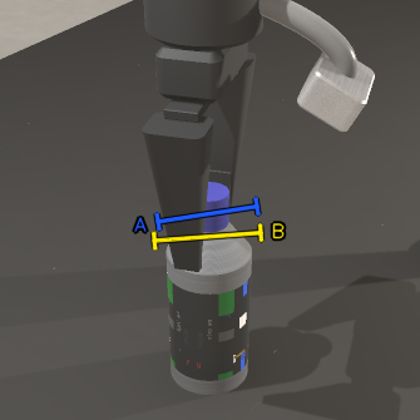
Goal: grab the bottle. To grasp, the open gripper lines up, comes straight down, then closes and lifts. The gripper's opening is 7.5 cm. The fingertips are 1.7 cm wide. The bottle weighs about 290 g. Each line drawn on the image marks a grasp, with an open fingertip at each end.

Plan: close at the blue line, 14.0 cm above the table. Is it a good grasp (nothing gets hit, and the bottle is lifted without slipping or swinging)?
Yes.
